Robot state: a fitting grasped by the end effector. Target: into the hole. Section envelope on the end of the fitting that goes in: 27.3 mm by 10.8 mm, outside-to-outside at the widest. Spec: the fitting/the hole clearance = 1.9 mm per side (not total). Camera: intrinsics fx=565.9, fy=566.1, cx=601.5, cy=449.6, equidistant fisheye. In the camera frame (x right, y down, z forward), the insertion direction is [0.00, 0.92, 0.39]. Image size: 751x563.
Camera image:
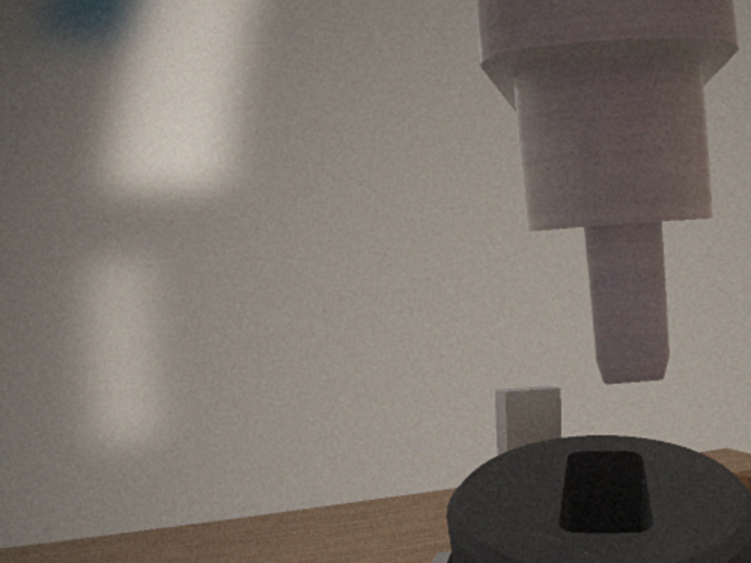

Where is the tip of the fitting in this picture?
(629, 362)
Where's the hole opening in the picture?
(605, 486)
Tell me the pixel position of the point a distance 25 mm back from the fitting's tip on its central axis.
(617, 212)
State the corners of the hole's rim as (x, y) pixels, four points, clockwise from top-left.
(568, 451), (641, 451), (655, 533), (557, 533)
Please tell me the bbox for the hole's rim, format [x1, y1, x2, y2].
[557, 451, 655, 533]
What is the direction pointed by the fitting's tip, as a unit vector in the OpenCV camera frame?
[0.08, 0.91, 0.41]
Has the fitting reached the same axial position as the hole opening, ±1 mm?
No
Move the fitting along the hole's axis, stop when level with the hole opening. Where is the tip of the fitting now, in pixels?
(627, 474)
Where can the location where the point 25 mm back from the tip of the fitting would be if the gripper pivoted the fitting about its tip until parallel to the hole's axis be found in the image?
(630, 212)
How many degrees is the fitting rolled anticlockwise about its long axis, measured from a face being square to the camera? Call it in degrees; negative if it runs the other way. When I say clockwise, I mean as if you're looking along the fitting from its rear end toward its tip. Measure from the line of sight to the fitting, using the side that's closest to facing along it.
2.7
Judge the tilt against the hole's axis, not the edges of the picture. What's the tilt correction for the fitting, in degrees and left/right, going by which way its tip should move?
4.7° left
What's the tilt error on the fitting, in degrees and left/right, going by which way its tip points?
4.7° right
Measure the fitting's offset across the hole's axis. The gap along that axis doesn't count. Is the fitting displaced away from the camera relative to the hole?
Yes
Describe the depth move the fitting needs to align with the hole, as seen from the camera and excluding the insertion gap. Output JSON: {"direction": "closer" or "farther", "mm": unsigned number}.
{"direction": "closer", "mm": 5.0}
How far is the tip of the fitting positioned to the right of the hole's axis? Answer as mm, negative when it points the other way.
3.8
